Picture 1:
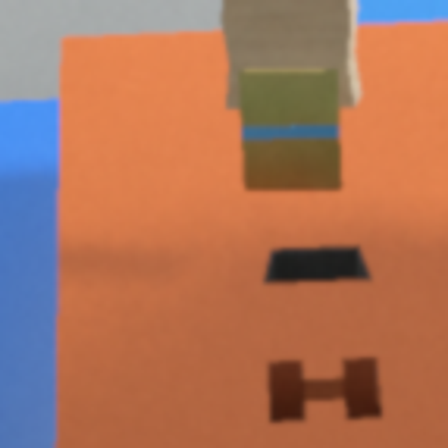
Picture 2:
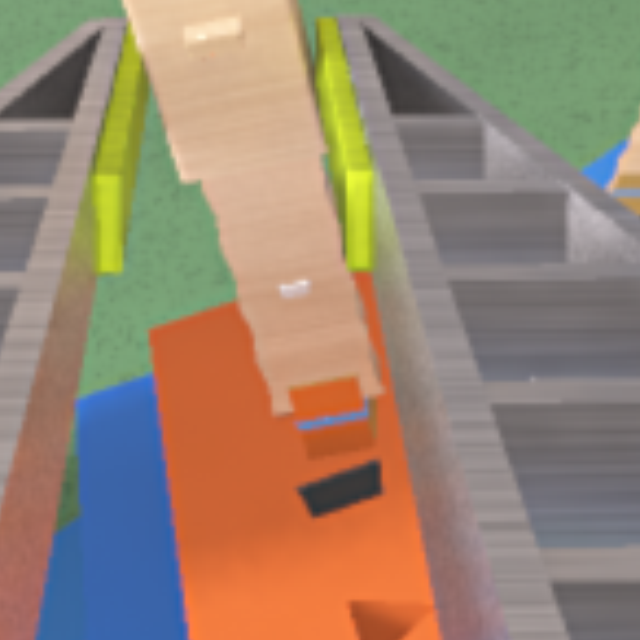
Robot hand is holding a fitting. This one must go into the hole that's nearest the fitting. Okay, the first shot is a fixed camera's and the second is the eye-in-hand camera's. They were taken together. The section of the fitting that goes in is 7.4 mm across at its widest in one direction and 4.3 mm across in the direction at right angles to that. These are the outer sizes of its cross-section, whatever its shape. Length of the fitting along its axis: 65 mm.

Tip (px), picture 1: x=297, y=183
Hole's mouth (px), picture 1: x=316, y=264
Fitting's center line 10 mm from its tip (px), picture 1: x=291, y=53
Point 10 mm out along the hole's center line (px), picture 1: x=313, y=149
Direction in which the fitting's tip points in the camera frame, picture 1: [0.06, 0.93, 0.37]
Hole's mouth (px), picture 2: x=342, y=489
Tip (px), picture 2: x=340, y=434
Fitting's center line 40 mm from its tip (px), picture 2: x=241, y=93
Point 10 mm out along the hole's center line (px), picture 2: x=313, y=395
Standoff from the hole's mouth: 6 mm
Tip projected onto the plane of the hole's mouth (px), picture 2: x=358, y=493
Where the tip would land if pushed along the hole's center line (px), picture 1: x=299, y=255
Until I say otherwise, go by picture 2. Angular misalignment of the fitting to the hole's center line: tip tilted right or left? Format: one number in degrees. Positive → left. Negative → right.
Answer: 1
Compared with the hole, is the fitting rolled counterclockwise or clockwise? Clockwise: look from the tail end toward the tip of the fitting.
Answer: Clockwise
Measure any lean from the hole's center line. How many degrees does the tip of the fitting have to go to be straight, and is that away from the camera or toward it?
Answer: 15°, toward the camera
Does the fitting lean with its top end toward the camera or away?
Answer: toward
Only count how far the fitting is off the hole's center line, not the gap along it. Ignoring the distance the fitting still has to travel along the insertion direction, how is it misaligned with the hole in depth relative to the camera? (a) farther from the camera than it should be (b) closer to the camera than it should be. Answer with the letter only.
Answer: b
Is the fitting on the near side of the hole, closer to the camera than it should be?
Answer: Yes
